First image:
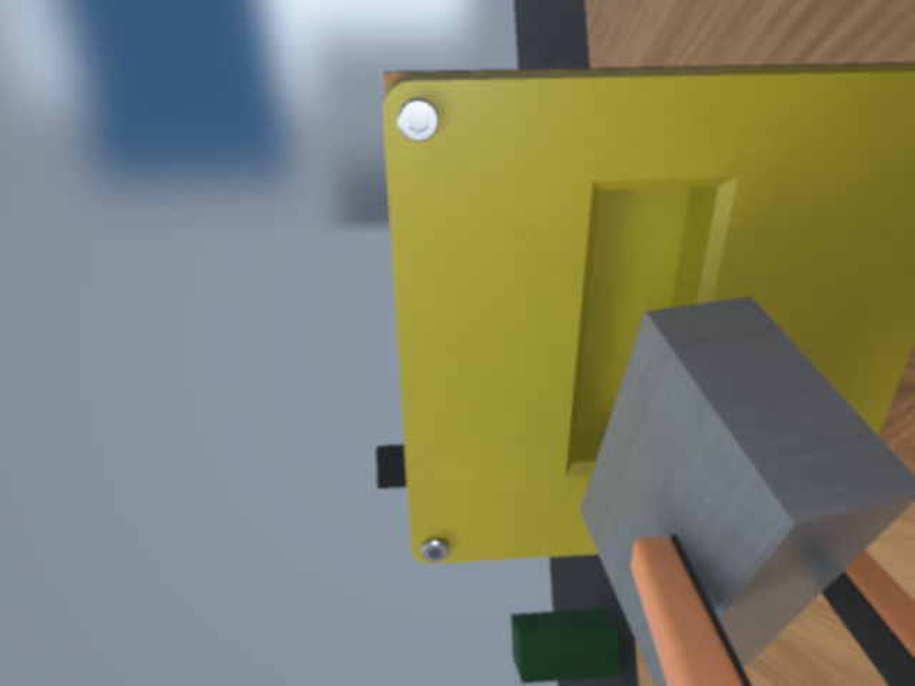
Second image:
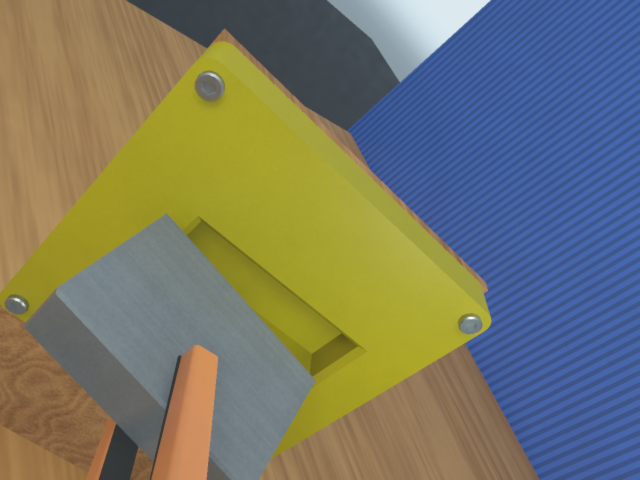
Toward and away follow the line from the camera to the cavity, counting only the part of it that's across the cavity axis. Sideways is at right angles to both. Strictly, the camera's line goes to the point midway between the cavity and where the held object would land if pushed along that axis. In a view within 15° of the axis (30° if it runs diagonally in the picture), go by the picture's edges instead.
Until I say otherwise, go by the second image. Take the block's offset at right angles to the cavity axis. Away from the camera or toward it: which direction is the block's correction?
Away from the camera.
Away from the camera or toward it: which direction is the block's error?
Toward the camera.
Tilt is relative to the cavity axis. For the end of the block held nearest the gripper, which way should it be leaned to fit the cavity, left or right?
right
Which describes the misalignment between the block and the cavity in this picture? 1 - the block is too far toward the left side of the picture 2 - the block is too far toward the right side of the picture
1
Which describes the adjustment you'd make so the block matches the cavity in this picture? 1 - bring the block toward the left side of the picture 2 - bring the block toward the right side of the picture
2
